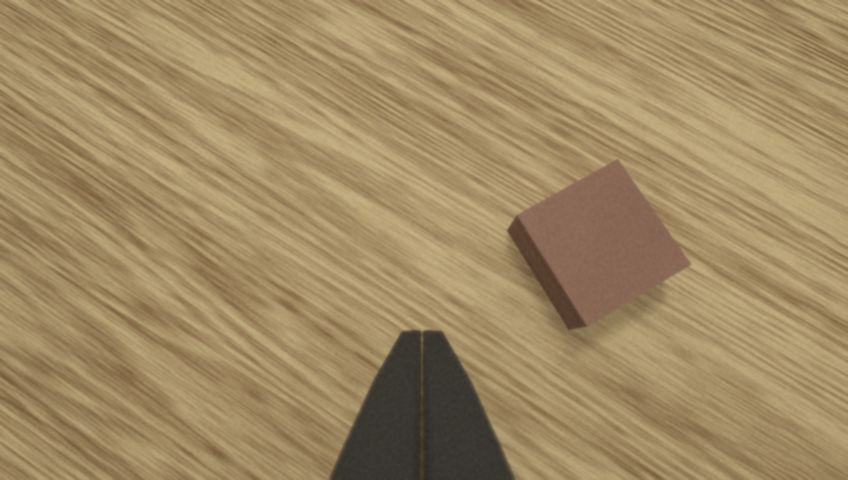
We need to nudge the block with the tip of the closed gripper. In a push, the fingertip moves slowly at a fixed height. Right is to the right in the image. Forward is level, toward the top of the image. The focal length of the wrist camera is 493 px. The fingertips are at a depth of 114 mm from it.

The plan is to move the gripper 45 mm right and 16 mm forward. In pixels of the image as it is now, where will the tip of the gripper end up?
(609, 275)

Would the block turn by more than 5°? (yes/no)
yes

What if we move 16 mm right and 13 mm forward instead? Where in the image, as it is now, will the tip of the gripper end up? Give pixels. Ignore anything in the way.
(488, 289)
